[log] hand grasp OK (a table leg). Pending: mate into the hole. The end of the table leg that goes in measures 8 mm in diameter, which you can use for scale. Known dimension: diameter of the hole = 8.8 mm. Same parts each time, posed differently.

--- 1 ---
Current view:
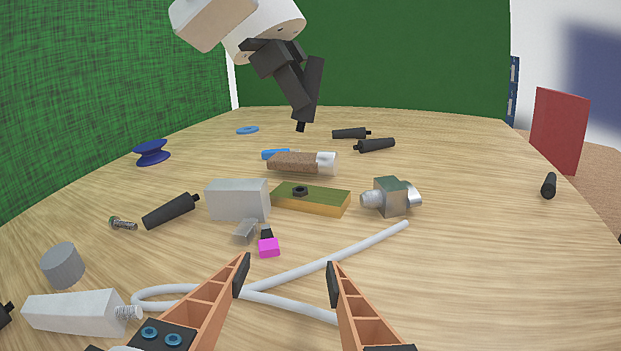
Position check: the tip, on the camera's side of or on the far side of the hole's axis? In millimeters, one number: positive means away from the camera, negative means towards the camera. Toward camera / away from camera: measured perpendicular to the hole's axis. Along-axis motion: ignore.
-1
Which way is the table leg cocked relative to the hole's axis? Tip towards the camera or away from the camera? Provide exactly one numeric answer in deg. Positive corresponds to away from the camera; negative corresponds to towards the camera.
-3.3
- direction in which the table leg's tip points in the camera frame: [-0.22, 0.91, 0.35]

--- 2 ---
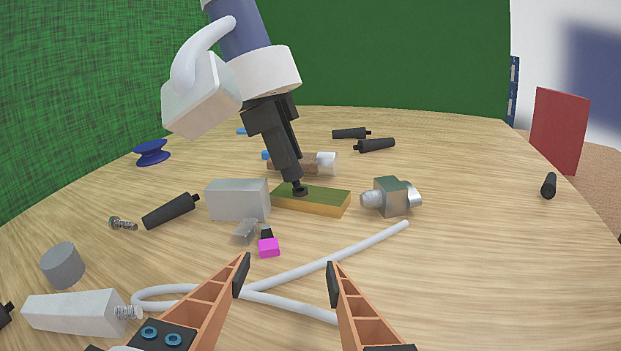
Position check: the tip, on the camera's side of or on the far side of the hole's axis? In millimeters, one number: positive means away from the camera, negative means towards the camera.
1
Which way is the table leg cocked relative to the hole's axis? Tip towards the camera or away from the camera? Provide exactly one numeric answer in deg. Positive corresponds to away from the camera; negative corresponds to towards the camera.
-1.4
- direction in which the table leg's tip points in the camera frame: [0.31, 0.86, 0.41]

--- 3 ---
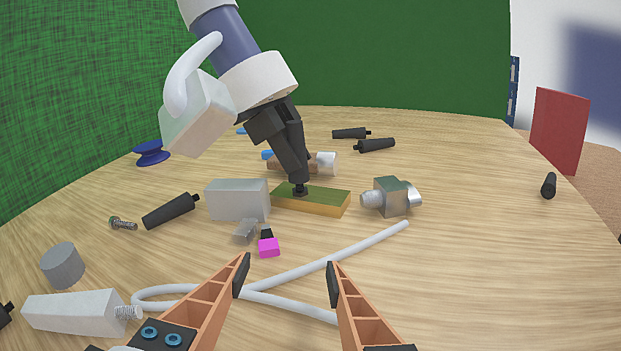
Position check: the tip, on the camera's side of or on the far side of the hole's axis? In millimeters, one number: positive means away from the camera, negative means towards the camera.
0
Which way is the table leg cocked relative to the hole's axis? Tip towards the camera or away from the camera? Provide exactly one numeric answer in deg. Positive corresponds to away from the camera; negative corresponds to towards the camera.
0.0
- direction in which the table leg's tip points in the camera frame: [0.06, 0.90, 0.43]

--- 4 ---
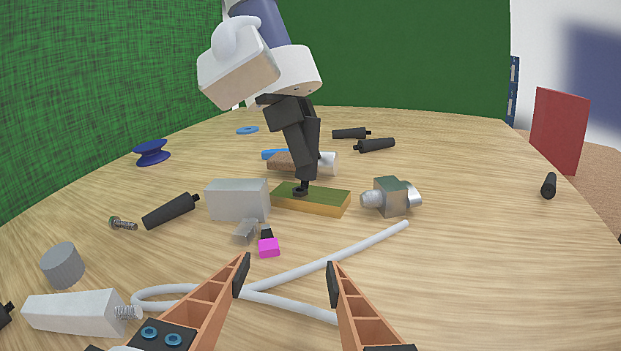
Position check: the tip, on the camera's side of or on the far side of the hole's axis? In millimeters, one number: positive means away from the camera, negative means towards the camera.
-5
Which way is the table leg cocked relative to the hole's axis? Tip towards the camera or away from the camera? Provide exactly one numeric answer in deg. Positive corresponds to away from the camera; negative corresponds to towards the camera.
-7.2
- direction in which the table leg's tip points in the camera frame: [-0.12, 0.95, 0.30]

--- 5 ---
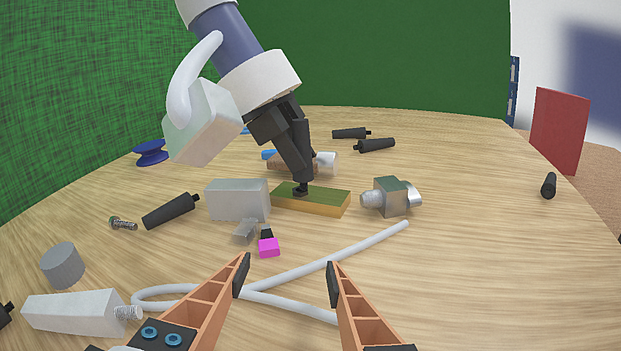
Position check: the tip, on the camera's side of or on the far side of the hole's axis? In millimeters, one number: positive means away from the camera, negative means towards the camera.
-2
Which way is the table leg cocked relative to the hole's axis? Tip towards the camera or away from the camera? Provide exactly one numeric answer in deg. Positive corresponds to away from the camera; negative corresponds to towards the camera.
-3.0
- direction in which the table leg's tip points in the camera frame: [0.04, 0.92, 0.38]

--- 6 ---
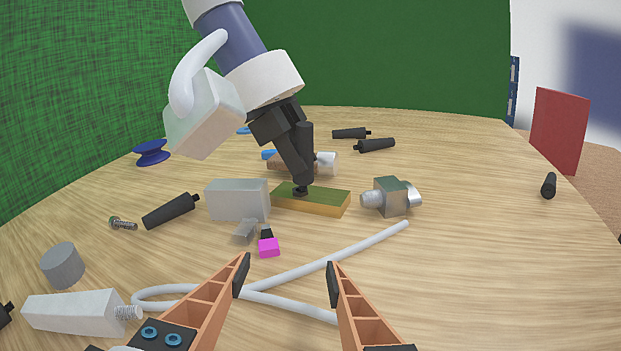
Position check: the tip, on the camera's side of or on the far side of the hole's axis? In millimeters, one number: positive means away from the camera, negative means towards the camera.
-1
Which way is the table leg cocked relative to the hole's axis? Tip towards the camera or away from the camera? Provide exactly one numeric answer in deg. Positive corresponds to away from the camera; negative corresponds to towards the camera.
8.5
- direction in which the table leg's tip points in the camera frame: [-0.04, 0.83, 0.55]

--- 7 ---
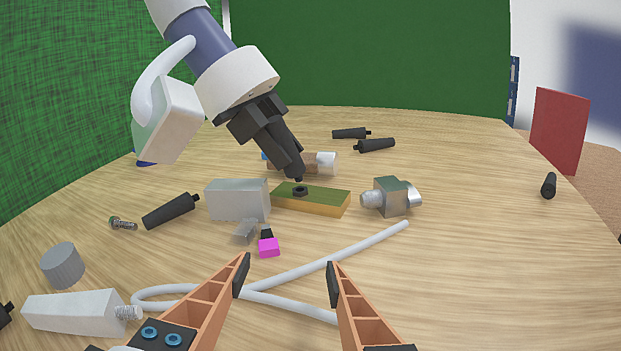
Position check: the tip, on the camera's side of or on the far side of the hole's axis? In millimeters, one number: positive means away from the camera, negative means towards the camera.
0
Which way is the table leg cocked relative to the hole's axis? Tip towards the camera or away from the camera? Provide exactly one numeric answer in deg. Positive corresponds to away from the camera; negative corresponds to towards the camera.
11.0
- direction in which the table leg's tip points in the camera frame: [0.29, 0.75, 0.59]

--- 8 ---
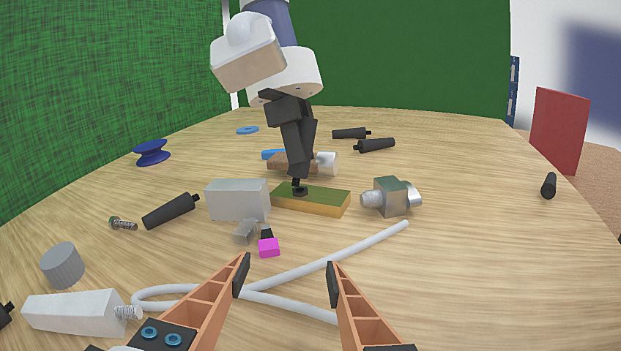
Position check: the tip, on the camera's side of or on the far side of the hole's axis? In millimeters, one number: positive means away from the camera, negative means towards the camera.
2
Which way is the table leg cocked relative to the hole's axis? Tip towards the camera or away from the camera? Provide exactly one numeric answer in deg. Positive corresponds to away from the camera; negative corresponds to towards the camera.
-9.9
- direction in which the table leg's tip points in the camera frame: [-0.22, 0.94, 0.24]
